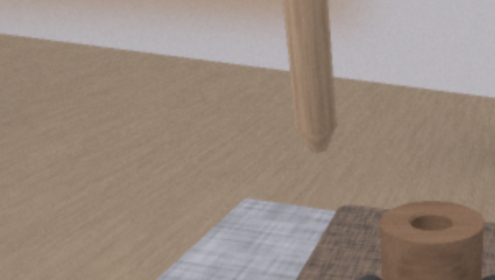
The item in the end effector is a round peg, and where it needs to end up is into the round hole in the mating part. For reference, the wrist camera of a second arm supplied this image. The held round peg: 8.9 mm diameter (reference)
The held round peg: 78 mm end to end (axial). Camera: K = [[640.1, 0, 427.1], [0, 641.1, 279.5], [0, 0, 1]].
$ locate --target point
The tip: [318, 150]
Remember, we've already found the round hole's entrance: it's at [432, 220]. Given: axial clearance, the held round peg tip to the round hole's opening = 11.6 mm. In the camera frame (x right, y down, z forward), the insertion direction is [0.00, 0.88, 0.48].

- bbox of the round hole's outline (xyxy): [410, 212, 453, 229]
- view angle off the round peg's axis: 73°
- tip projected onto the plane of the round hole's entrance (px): [322, 199]
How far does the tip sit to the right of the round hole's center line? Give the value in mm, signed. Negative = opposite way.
-23.9
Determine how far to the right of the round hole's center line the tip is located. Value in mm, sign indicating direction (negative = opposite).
-23.9
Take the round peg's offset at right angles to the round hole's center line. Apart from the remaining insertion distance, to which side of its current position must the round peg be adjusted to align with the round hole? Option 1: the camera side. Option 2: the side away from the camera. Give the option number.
1
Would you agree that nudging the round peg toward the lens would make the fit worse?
No
